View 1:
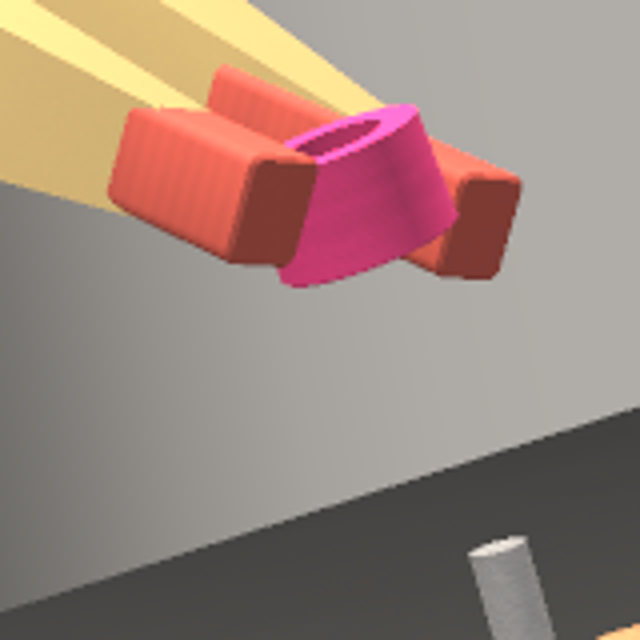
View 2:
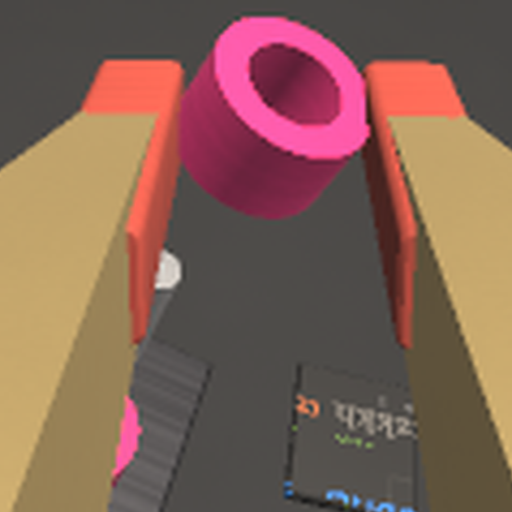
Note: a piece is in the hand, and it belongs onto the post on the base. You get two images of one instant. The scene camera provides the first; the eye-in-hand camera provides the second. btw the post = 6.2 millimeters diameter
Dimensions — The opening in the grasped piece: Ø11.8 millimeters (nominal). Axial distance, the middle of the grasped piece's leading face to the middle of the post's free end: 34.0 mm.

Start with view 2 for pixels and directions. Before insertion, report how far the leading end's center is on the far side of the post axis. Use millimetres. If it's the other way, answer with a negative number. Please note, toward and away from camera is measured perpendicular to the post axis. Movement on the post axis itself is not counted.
-3.1
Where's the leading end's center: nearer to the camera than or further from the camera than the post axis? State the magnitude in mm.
3.1 mm nearer
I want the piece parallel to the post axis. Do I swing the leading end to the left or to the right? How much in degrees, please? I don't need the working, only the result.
6.5 degrees right
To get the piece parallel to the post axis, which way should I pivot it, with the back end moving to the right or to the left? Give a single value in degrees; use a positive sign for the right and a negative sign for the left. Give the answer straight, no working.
-6.5
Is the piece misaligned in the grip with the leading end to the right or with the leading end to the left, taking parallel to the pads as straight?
Left
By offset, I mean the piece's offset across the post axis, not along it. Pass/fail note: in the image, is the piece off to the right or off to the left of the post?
Off to the right
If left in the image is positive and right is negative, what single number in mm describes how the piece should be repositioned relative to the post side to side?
+3.1 mm
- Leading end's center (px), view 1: [370, 249]
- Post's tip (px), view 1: [497, 547]
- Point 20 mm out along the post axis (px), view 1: [445, 366]
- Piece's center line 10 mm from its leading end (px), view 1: [336, 162]
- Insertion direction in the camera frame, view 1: [0.27, 0.96, 0.09]
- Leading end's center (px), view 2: [248, 147]
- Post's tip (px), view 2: [160, 269]
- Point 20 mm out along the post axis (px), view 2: [200, 187]
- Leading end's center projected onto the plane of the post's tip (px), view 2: [171, 296]
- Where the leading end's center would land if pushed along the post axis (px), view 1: [459, 556]
